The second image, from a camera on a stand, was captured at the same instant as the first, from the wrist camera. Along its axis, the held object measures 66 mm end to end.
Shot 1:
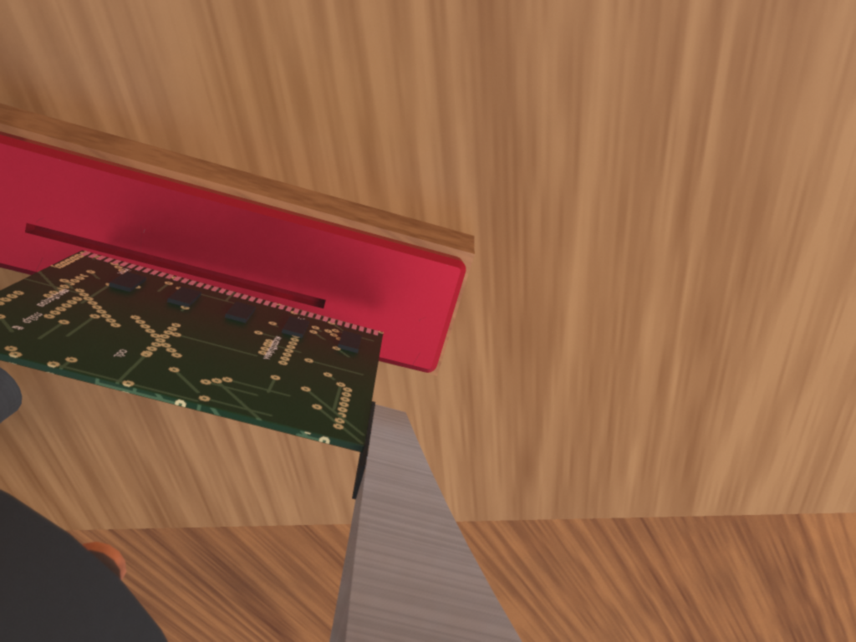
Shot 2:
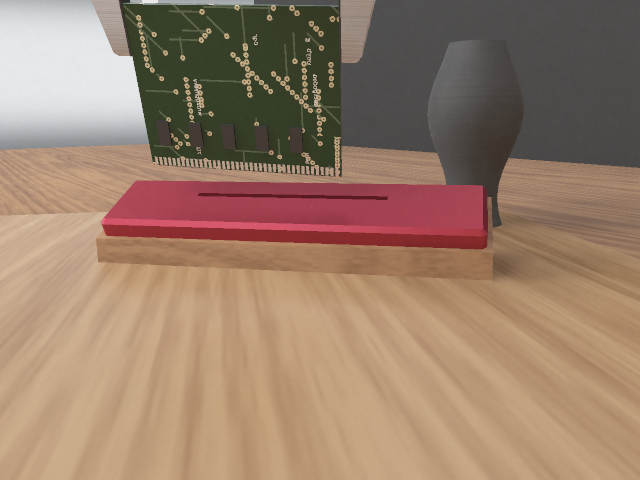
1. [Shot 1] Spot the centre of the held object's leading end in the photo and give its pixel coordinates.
(235, 294)
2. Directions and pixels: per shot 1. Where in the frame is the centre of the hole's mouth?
(179, 267)
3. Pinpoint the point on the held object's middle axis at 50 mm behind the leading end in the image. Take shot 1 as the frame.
(174, 362)
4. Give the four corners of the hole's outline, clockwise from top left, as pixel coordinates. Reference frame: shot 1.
(29, 223), (323, 299), (320, 308), (27, 233)
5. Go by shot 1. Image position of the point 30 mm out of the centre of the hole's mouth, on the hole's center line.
(148, 291)
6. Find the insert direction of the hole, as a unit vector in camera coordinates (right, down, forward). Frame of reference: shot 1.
[-0.08, -0.26, 0.96]
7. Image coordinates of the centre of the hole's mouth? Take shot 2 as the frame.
(289, 196)
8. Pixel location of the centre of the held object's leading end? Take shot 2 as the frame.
(245, 170)
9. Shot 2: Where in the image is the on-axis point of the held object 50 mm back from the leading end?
(232, 48)
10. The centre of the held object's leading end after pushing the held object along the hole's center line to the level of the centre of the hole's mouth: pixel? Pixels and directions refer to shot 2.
(249, 195)
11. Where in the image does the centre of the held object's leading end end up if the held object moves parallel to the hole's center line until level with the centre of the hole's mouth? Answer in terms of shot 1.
(242, 284)
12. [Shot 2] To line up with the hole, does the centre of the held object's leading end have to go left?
No
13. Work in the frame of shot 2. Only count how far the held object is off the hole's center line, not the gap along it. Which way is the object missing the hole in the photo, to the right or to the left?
It's missing it to the left.
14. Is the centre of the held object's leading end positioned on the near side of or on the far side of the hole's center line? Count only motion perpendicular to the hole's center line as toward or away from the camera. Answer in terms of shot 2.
Far side
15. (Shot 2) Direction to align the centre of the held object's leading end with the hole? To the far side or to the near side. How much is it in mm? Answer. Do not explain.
Near side, 7 mm
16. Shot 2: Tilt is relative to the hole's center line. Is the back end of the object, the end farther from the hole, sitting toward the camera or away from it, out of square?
Away from it
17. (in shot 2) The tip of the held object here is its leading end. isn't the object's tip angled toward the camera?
yes
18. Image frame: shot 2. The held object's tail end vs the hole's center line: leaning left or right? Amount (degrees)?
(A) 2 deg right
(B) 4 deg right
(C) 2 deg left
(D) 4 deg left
B
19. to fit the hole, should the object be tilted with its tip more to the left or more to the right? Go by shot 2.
right
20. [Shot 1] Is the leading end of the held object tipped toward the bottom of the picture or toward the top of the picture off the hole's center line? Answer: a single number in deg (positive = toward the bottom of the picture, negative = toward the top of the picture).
-2
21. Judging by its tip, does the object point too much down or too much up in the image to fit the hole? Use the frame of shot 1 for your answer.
up
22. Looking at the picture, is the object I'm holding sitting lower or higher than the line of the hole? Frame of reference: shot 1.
lower
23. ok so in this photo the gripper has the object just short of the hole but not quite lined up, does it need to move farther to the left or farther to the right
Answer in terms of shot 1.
farther to the left
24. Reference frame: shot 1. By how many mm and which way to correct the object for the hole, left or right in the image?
17 mm left
